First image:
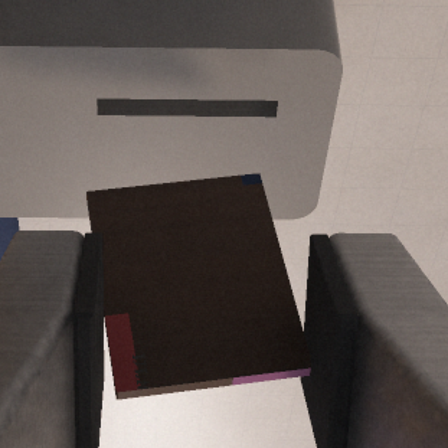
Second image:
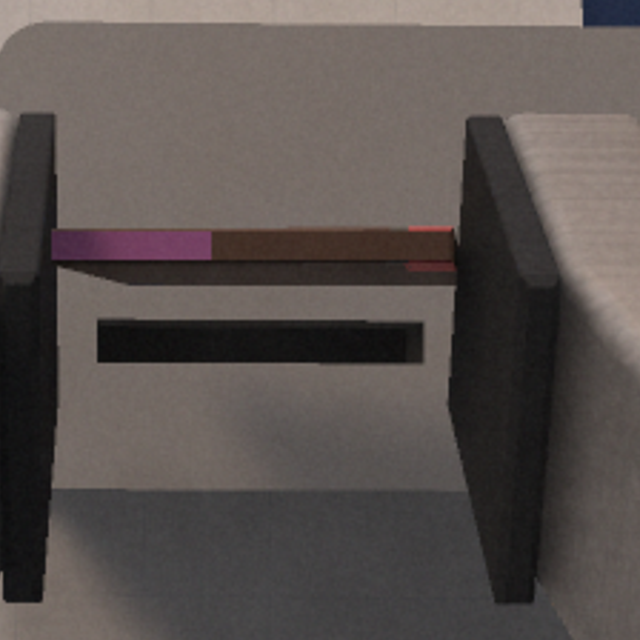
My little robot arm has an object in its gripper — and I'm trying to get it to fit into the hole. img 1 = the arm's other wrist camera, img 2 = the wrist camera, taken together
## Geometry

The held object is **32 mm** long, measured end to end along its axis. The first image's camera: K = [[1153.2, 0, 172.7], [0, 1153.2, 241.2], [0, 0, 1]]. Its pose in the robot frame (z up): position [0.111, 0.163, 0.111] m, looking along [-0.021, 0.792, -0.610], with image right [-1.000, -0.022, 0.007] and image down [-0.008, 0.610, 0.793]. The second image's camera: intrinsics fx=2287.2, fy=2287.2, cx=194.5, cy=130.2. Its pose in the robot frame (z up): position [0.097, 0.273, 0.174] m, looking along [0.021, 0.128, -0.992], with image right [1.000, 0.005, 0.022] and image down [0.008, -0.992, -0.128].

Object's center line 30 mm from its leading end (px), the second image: (251, 247)
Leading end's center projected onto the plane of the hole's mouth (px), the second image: (285, 280)
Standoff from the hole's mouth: 10.3 mm
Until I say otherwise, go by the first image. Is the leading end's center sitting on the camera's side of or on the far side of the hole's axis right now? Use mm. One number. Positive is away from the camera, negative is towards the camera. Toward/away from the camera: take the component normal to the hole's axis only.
+4.6
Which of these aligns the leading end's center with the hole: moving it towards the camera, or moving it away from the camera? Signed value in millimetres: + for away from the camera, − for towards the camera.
-4.6
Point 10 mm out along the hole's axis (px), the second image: (268, 336)
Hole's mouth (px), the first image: (187, 108)
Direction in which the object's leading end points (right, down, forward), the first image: [-0.16, -0.77, 0.62]
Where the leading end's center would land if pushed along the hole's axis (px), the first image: (172, 131)
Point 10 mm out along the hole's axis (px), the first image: (188, 161)
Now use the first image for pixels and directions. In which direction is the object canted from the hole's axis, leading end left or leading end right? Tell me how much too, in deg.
Left, 9°
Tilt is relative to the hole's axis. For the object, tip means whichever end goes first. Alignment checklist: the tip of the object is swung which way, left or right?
left
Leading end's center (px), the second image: (294, 271)
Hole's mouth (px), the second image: (260, 341)
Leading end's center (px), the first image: (173, 186)
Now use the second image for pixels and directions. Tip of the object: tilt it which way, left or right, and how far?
9° to the left
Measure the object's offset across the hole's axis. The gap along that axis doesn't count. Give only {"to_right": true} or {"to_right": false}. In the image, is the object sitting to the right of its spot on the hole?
{"to_right": true}
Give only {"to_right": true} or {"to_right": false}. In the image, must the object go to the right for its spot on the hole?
{"to_right": false}
